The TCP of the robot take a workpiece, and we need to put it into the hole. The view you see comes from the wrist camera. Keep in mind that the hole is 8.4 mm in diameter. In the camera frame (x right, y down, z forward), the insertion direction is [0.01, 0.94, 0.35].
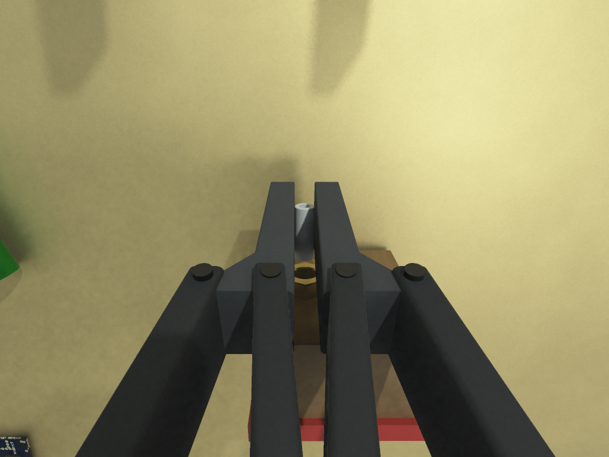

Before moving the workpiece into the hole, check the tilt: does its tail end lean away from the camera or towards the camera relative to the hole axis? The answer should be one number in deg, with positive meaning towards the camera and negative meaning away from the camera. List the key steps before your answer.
Tip at (304, 256)
10 mm back along its center line: (304, 228)
If it were straight, that would be at (304, 228)
The difference has a component of 0.0 px towards the camera
At about 1.09 px/mm, that's 0.0 / 1.09 = 0.0 mm
Its tail end leans asin(0.0 / 10) = 0° that way
Final answer: 0
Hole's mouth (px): (305, 272)
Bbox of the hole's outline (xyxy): [292, 267, 317, 278]
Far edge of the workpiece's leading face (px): (304, 252)
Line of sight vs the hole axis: 63°
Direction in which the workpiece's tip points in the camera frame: [0.00, 0.94, 0.35]
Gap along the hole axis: 6.4 mm
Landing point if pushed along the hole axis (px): (304, 273)
